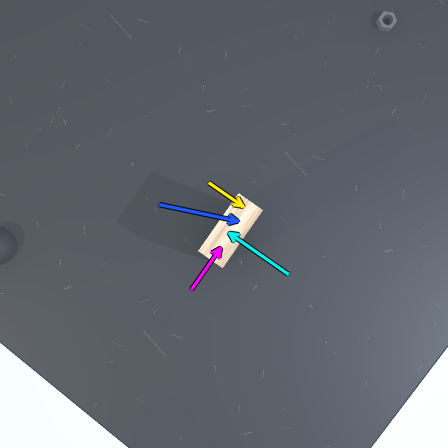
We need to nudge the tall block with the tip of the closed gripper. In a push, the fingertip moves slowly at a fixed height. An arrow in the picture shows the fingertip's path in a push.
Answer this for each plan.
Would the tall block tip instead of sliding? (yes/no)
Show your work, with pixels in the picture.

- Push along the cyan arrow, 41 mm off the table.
Center of mass: [229, 233]
Path: [287, 273] to [229, 233]
The push is 41 mm up, and the edge of the base is 9 mm past the center of mass.
Tipping takes table friction over about 0.2, and most tables have more.
Answer: yes
